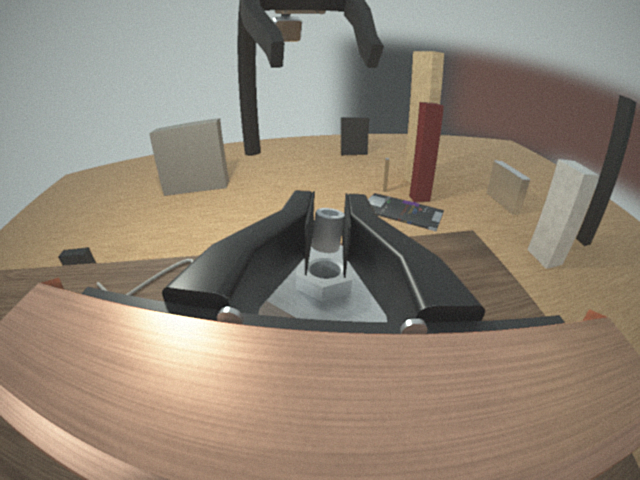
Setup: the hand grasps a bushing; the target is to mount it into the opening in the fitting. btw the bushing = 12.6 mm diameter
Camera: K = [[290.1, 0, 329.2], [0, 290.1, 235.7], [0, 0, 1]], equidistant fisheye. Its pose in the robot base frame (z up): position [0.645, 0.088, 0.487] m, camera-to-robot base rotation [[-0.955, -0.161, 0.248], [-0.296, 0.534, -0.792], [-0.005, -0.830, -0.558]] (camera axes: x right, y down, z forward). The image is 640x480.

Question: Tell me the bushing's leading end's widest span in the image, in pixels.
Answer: 29
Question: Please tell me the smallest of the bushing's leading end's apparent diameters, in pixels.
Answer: 12
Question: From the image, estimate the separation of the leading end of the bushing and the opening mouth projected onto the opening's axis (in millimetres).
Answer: 17.0
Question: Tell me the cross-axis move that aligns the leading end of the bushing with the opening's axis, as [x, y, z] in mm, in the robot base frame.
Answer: [1.7, -8.0, -0.8]
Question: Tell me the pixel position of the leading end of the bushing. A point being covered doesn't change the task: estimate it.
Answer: (325, 246)
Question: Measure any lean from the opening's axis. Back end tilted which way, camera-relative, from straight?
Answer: Away from the camera.
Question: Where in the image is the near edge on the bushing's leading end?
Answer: (324, 253)
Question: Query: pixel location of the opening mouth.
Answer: (325, 267)
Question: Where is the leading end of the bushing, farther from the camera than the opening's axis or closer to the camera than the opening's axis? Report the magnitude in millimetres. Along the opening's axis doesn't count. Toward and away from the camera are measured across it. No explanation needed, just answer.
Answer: 8.2 mm closer
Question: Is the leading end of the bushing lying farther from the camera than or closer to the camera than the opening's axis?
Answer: closer
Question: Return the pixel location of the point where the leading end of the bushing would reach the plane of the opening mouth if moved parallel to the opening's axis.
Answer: (323, 277)
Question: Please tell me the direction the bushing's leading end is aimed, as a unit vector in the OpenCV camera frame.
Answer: [-0.14, 0.91, 0.39]
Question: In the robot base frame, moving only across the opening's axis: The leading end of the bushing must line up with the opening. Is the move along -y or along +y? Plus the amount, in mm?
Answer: 8.0 mm -y
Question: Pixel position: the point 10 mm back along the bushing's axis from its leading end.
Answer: (328, 225)
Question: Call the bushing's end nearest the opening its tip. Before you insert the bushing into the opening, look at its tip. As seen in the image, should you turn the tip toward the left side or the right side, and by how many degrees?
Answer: The right side, 5 degrees
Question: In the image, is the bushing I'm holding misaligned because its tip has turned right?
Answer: No
